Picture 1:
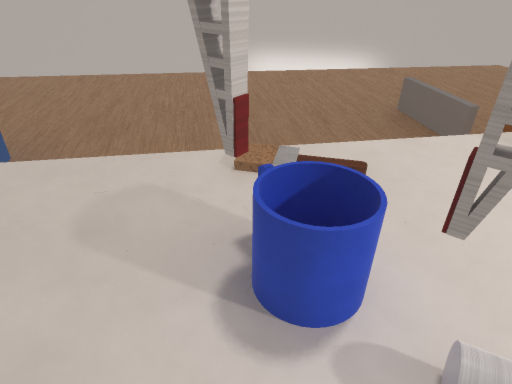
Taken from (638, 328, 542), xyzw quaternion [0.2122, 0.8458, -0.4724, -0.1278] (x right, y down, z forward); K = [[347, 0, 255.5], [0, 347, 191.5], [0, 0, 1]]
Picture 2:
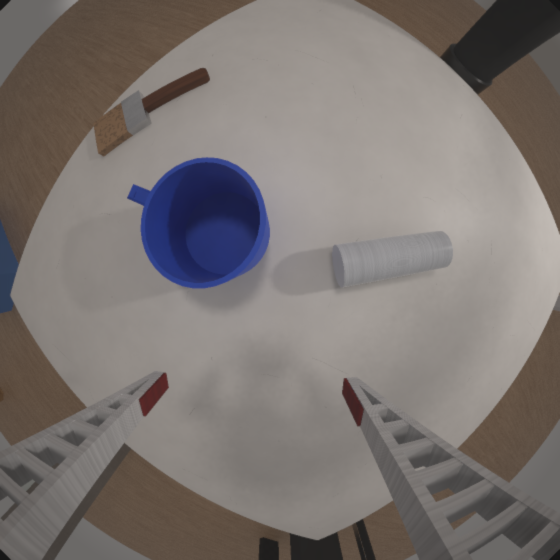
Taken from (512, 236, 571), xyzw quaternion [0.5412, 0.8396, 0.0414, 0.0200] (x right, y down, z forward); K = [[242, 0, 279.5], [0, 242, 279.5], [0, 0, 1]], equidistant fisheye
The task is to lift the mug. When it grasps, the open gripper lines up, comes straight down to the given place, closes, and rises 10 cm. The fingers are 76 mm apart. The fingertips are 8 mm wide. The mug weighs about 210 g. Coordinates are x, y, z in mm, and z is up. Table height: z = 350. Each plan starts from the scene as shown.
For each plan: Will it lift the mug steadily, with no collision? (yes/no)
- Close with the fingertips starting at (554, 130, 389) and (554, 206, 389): no
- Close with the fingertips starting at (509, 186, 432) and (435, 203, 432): no
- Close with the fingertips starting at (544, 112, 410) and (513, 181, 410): yes
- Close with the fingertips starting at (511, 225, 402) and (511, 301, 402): no
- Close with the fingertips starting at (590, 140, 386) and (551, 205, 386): no
